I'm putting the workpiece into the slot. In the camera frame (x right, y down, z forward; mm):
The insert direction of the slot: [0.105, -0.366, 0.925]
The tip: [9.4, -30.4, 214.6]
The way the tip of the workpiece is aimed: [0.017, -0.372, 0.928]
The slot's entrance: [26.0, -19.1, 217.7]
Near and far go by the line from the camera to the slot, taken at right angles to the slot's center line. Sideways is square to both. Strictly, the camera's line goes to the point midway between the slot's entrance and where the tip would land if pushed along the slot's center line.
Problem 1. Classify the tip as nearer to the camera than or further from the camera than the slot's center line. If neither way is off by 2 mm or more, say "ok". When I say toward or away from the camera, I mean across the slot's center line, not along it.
nearer

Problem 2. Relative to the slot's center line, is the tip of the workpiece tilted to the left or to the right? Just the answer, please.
left

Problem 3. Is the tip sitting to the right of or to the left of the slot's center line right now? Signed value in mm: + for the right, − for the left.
-17.5
